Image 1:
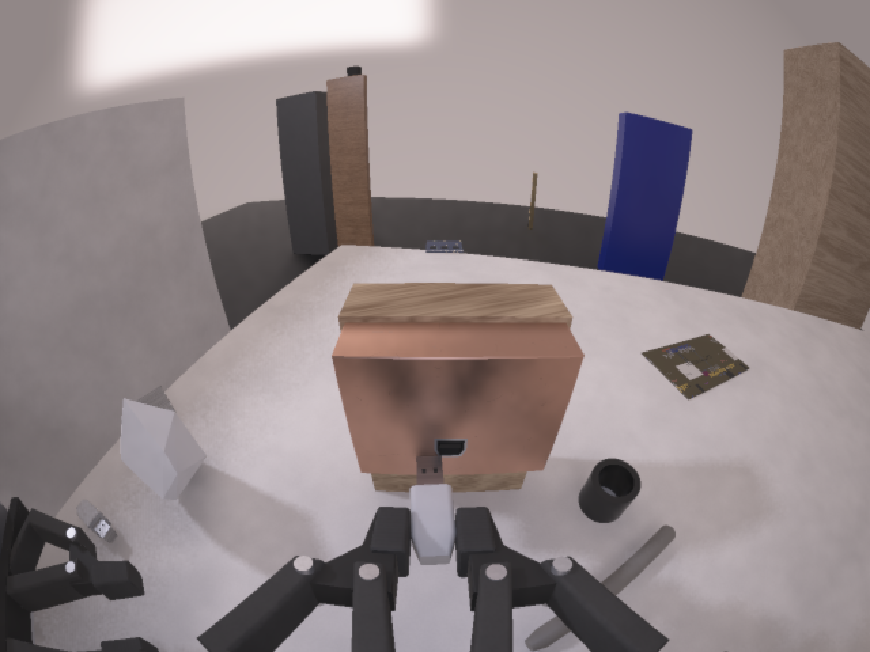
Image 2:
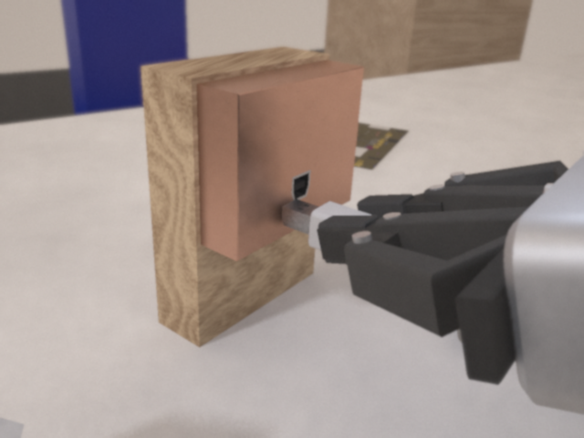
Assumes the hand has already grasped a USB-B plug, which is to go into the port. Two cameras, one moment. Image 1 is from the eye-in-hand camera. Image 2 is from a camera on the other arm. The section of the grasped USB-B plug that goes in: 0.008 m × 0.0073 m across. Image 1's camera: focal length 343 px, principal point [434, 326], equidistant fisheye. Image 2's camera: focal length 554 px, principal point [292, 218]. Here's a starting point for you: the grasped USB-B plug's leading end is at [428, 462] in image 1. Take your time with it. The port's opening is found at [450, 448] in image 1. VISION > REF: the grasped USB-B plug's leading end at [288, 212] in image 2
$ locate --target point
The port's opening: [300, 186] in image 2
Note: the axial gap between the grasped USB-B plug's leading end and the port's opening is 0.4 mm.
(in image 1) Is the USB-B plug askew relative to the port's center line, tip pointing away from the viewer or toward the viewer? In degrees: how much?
toward, 1 degree
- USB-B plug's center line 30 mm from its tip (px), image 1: [434, 548]
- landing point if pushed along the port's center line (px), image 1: [429, 461]

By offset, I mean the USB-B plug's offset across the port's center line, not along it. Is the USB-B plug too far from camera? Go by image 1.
Yes

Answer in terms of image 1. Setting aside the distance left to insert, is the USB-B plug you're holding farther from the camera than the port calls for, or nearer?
Farther
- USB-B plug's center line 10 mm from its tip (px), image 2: [313, 221]
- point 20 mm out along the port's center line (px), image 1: [452, 504]

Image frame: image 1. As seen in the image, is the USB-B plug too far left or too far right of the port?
Too far left

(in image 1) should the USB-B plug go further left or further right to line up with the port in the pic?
further right
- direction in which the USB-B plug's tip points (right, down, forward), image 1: [-0.06, -0.55, 0.84]
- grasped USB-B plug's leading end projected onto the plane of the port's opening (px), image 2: [287, 212]
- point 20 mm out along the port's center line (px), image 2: [351, 203]

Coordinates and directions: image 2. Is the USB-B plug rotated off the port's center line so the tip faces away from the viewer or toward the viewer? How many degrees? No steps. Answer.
toward, 3 degrees
